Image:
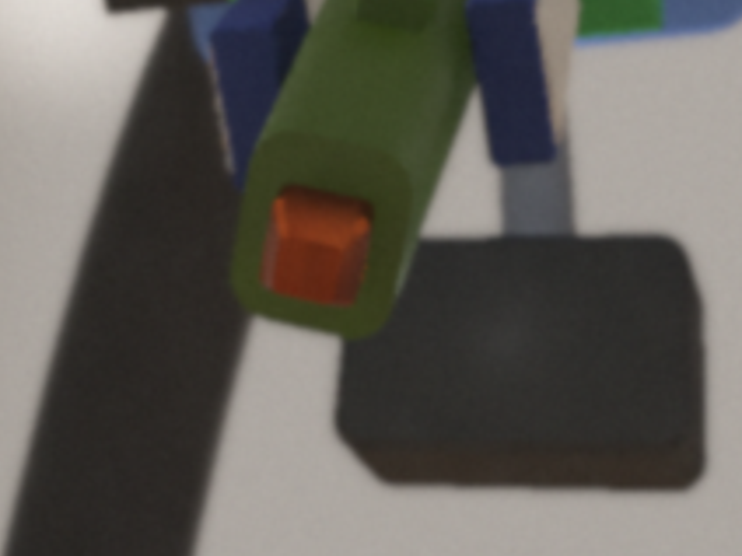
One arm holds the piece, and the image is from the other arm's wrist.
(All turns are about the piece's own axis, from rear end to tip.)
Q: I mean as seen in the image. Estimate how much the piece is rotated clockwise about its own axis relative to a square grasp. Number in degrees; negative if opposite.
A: 19
